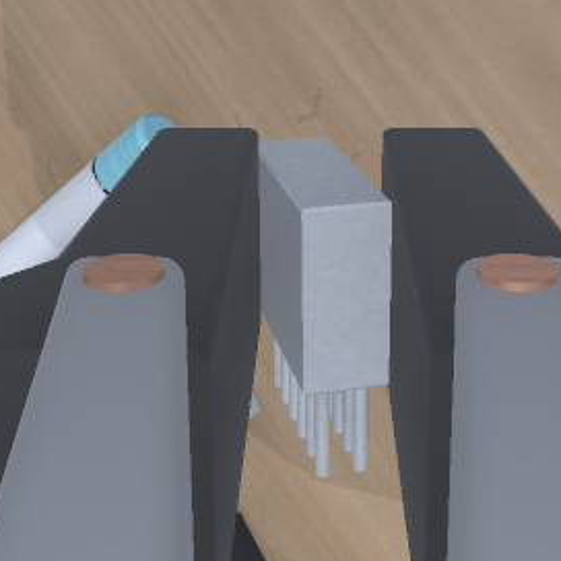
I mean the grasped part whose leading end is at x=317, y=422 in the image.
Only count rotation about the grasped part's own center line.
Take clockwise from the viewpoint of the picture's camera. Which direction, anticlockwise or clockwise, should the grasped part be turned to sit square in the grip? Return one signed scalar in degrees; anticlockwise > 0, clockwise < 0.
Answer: -14.5
